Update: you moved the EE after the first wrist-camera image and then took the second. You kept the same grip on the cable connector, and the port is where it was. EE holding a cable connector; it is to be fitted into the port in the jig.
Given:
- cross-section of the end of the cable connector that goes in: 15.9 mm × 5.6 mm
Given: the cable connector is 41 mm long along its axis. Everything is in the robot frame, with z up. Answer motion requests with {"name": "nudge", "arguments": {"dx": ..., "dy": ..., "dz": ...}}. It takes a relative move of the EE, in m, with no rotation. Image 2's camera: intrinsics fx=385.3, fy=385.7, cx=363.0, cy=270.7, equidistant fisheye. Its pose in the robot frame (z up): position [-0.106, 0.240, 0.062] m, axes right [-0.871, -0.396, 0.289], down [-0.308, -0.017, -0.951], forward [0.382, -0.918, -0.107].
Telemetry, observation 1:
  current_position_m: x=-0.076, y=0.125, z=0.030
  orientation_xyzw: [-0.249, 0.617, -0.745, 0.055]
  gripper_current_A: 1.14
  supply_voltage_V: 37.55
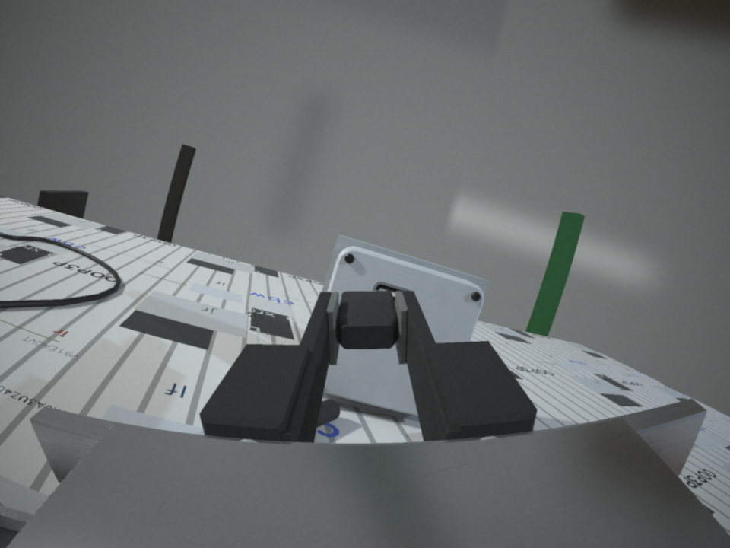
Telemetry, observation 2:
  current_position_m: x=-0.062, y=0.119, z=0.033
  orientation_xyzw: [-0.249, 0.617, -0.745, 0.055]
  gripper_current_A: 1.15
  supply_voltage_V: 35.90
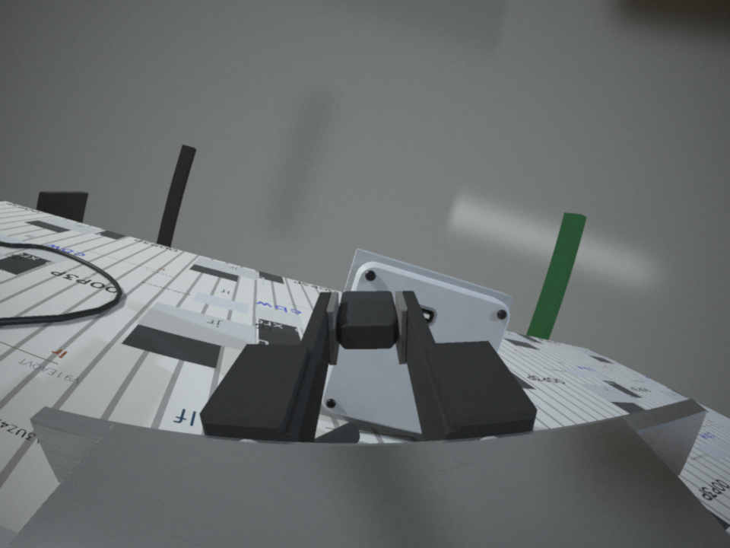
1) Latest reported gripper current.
1.15 A
